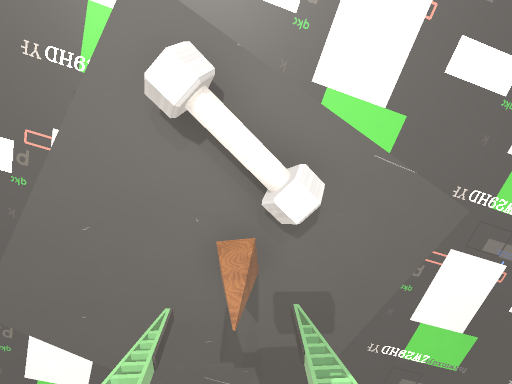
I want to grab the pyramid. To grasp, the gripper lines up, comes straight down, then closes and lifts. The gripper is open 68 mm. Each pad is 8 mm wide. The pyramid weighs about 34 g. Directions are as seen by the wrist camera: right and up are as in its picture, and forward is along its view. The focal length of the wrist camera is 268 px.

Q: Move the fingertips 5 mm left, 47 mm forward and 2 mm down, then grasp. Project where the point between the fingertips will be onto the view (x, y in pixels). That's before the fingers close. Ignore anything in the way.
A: (231, 287)

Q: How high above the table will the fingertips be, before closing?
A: 76 mm

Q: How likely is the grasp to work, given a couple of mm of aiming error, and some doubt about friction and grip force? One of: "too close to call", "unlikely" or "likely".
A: unlikely

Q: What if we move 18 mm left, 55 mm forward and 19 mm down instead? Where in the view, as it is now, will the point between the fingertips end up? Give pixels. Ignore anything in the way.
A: (215, 304)

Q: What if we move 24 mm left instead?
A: (191, 311)

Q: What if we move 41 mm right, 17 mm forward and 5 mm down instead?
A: (298, 308)

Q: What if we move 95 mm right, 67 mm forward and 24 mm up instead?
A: (353, 246)
